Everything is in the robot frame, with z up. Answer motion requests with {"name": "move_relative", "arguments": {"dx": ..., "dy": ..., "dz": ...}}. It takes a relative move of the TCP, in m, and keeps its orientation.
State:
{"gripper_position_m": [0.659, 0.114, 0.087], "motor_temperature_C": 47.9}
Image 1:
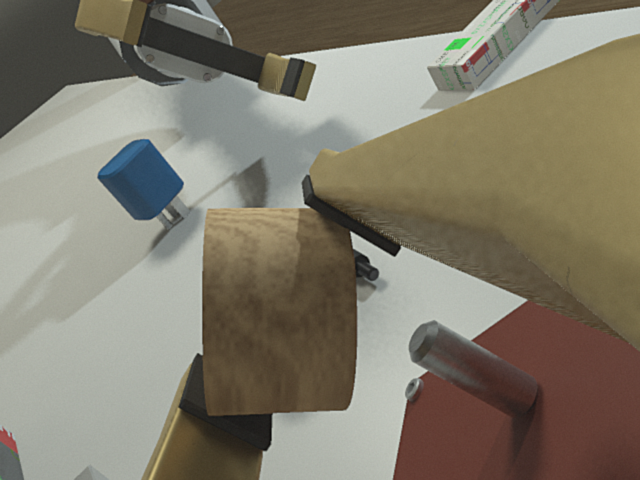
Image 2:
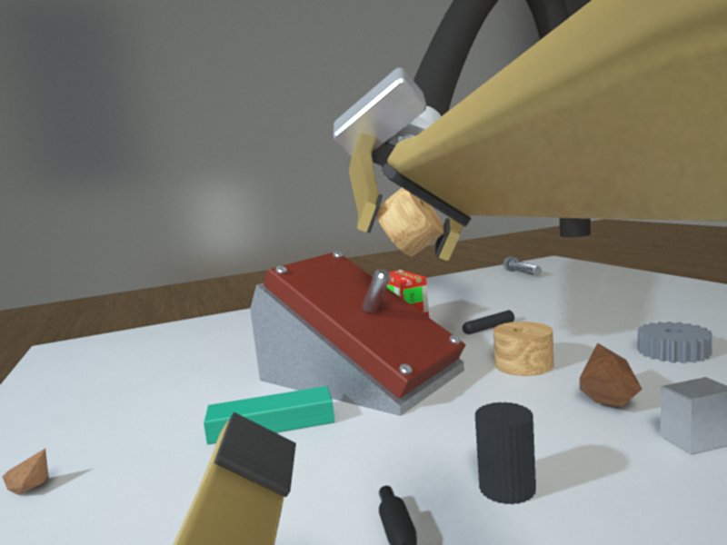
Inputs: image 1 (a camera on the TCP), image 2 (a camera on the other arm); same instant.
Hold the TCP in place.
{"name": "move_relative", "arguments": {"dx": 0.000, "dy": 0.000, "dz": 0.000}}
